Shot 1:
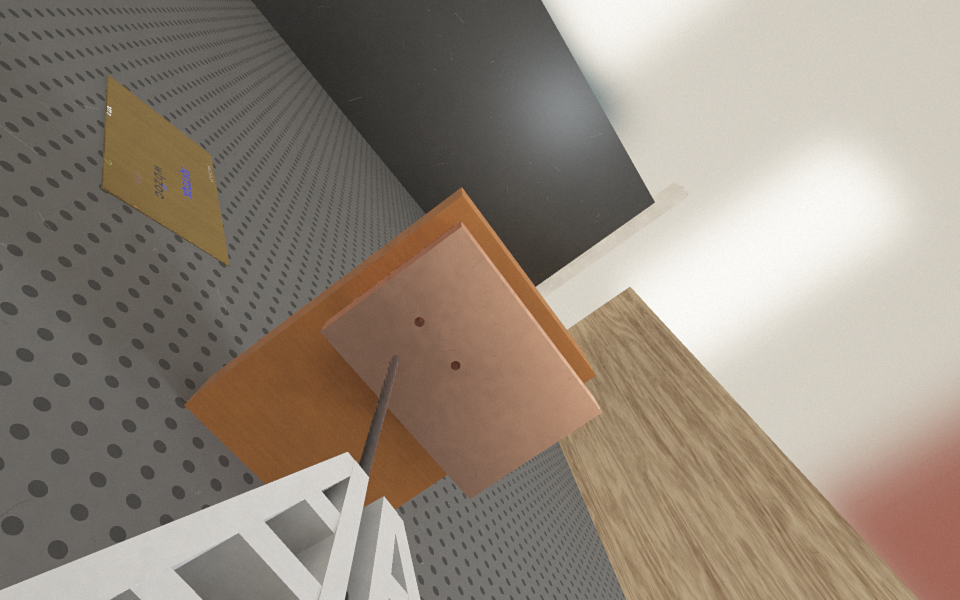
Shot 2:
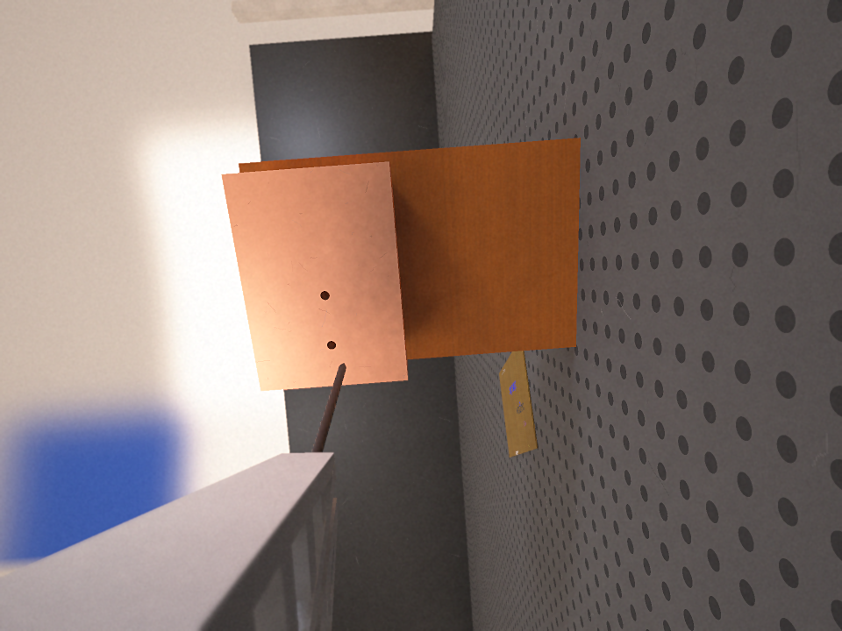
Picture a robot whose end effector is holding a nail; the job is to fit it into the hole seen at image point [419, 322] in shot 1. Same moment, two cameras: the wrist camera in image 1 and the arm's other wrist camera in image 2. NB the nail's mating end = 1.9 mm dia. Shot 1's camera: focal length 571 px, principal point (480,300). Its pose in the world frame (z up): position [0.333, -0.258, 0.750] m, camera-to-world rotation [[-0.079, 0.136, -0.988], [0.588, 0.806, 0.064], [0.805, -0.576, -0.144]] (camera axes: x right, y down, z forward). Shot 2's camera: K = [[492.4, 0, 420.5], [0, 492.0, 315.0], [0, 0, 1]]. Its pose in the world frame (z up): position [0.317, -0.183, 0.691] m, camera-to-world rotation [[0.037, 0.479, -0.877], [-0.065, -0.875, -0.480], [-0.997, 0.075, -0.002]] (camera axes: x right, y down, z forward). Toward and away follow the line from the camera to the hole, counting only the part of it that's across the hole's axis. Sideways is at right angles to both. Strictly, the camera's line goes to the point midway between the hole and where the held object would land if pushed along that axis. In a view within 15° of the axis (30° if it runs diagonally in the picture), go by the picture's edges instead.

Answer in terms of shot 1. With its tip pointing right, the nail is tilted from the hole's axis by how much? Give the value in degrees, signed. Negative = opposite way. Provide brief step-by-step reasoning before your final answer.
Tip at (396,353)
30 mm back along its center line: (376,423)
If it were straight, that would be at (379,424)
The difference has a component of 2.3 px left
At about 6.08 px/mm, that's 2.3 / 6.08 = 0.4 mm
Its tail end leans asin(0.4 / 30) = 1° that way, so its tip points right
Answer: +1
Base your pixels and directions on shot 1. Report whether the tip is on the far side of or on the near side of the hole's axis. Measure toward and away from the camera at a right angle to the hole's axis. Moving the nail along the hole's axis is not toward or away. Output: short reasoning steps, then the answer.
Shot 1: tip at (396,353), hole at (419,322)
Shot 2: tip at (343,363), hole at (331,345)
Let g be the gap along the axis, d the offset away from shot 1's camera, and s the offset to the right in shot 1
s ≈ -3.6 mm
In shot 1 it looks 7.6 mm out along the axis: 0.34 g + 0.94 d + 0.04 s = 7.6
In shot 2 it looks 3.0 mm out along the axis: 0.37 g - 0.87 d - 0.32 s = 3.0
Solving: g = 13.2 mm, d = 3.5 mm
Answer: far side
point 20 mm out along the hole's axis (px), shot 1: (413,355)
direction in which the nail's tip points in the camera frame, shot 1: [-0.03, -0.30, 0.95]
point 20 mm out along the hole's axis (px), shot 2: (318,374)
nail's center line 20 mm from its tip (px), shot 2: (332,399)
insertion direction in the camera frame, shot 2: [-0.02, -0.29, 0.96]
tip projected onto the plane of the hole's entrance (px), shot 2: (349,345)
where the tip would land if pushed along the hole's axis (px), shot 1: (401,332)
